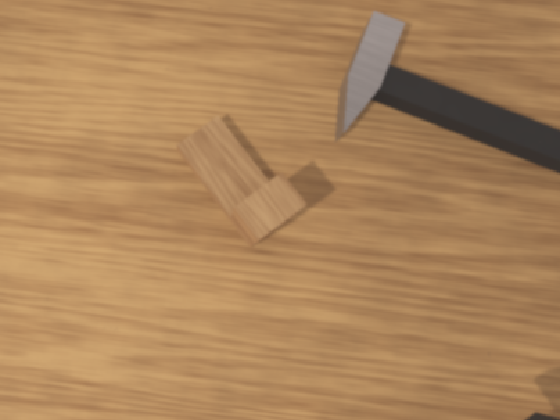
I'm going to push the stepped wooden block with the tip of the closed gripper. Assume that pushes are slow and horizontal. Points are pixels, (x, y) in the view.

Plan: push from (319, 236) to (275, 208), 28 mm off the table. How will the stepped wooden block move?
It slides along with almost no turn.
